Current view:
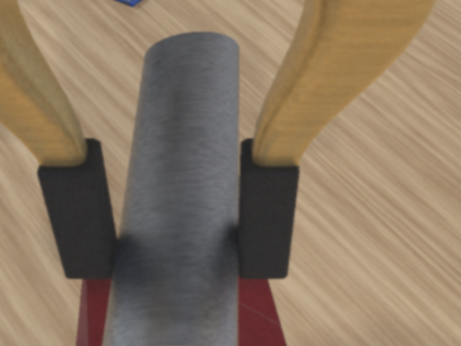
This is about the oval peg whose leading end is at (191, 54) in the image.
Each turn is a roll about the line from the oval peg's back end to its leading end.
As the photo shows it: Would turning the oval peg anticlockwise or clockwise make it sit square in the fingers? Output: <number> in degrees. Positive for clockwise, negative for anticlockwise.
9.0
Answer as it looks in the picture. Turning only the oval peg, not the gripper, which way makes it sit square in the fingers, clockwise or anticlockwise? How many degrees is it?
9.0° clockwise
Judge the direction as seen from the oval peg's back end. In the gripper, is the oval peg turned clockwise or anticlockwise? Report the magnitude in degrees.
9.0° anticlockwise
